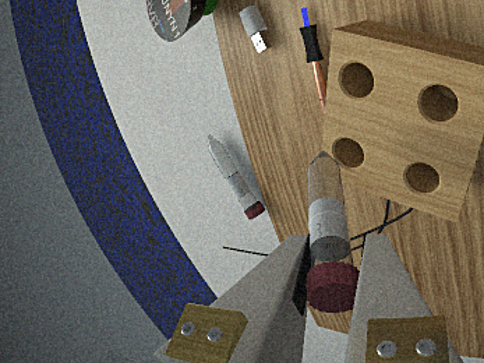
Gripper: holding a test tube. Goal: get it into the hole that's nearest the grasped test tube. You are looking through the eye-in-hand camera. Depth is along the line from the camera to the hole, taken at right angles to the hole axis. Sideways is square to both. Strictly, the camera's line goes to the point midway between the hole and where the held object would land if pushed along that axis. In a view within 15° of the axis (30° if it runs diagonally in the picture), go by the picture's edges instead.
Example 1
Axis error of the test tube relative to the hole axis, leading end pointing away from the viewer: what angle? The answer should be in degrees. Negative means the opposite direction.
19
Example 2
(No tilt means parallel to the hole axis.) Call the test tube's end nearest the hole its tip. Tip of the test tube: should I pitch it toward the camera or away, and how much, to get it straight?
Toward, 19°
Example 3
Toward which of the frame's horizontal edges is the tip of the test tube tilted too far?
Toward the top edge
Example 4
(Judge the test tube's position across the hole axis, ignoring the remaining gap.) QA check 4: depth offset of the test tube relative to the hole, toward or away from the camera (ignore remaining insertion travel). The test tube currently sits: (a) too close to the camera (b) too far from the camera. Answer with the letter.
a
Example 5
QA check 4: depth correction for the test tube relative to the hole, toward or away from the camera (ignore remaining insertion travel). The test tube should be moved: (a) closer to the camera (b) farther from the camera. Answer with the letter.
b
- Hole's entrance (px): (348, 154)
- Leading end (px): (323, 153)
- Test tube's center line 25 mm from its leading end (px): (325, 188)
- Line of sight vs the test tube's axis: 34°
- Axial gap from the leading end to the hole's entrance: 21.6 mm
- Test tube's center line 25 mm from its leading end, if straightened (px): (292, 179)
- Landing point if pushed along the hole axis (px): (345, 135)
